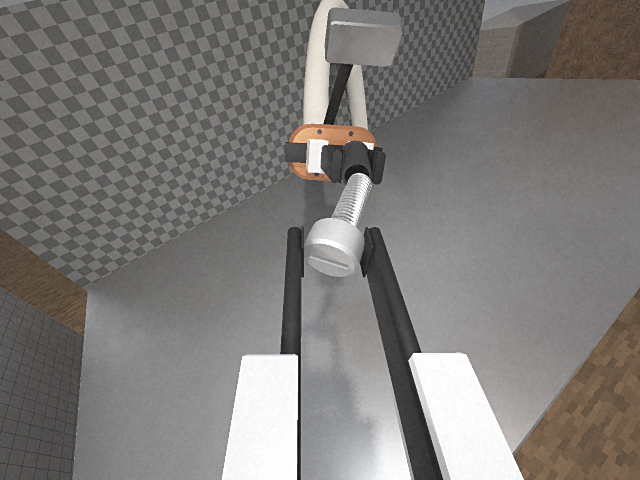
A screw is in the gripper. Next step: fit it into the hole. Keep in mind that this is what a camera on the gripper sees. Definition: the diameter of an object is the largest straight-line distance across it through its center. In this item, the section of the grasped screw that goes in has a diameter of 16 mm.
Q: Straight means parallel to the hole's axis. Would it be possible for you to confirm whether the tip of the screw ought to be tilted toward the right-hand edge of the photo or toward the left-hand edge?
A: It ought to be tilted toward the left-hand edge.

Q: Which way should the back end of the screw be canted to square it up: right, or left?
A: It should be canted right.

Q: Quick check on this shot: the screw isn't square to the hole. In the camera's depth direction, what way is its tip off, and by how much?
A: Toward the camera, 9°

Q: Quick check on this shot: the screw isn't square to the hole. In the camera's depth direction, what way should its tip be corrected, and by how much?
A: Away from the camera, 9°

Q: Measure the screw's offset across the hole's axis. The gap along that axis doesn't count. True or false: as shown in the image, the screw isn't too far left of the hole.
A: True
